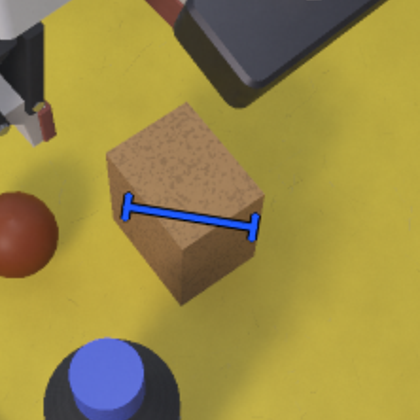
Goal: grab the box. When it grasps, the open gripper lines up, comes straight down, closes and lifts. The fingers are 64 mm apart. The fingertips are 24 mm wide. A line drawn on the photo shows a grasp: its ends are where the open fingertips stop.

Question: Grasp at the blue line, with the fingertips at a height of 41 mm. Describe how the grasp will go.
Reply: A finger hits the box on the way in.
